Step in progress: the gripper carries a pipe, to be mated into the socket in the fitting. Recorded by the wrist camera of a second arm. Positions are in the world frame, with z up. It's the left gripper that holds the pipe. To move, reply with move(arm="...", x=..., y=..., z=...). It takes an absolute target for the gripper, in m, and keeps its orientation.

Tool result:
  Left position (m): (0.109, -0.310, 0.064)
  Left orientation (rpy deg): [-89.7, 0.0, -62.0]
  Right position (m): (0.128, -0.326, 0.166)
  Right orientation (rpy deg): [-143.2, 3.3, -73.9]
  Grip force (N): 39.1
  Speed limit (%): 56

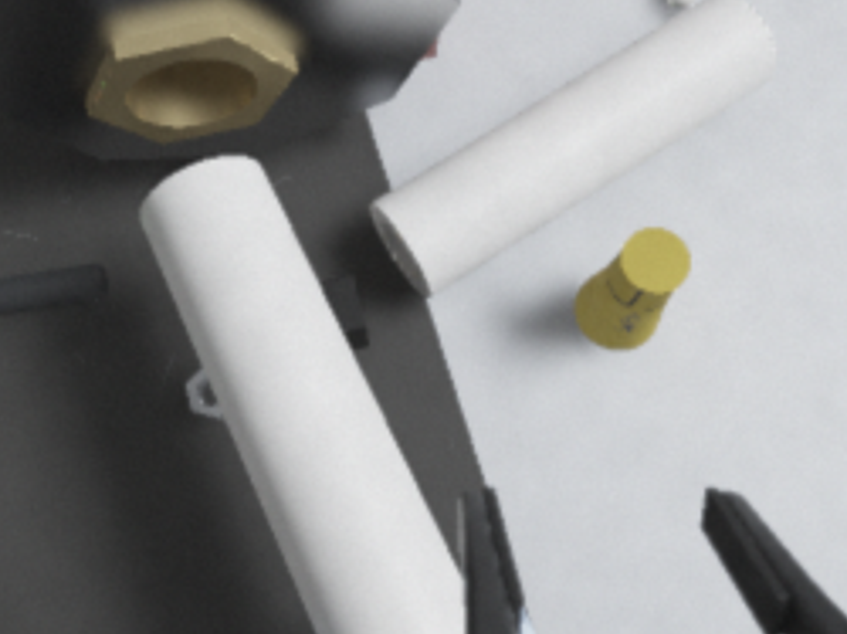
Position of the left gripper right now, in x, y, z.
(0.109, -0.310, 0.064)

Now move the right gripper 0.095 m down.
move(arm="right", x=0.128, y=-0.326, z=0.071)
